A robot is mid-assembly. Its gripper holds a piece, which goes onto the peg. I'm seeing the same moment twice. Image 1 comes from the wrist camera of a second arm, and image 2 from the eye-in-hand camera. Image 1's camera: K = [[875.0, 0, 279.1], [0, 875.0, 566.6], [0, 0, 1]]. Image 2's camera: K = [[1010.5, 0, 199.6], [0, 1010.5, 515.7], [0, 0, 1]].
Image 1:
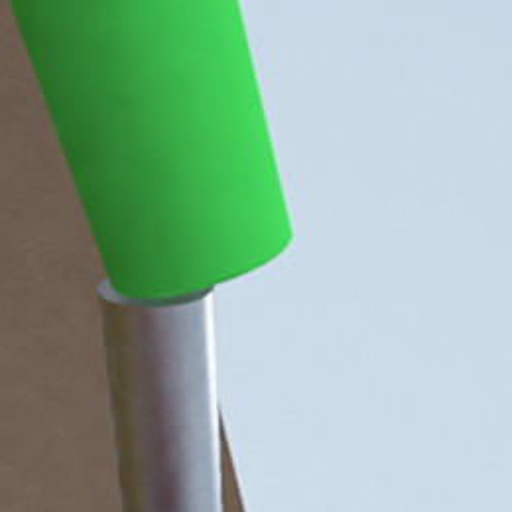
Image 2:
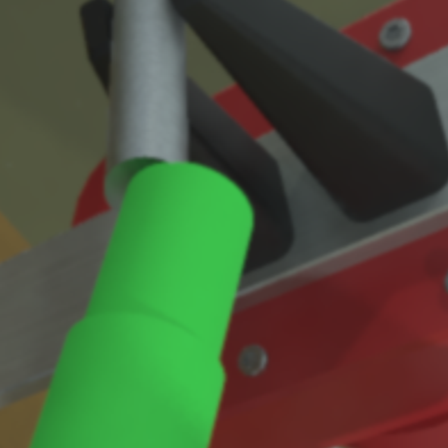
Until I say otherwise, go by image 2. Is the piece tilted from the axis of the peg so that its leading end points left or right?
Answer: Right
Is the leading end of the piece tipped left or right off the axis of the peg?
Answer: Right
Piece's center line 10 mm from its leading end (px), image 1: x=152, y=93
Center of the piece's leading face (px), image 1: x=202, y=262
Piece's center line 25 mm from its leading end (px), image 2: x=123, y=434
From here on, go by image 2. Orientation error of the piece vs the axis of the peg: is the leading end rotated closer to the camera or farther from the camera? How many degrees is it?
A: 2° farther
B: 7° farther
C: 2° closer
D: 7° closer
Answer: D
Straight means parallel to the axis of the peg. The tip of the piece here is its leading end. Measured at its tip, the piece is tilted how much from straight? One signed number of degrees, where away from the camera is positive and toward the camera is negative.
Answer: -7°
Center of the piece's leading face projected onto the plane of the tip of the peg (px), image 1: x=204, y=298
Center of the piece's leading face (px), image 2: x=189, y=209
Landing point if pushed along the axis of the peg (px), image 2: x=189, y=192
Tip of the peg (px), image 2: x=146, y=191
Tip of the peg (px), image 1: x=156, y=286
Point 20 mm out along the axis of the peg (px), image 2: x=143, y=350
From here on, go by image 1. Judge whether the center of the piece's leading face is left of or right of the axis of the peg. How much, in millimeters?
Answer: Right, 3.1 mm
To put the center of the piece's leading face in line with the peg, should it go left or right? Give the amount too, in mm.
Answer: Left, 3.1 mm
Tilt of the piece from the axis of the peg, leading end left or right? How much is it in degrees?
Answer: Right, 15°
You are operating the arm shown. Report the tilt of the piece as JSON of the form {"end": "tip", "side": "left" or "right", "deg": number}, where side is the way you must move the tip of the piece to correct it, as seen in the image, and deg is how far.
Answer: {"end": "tip", "side": "left", "deg": 15}
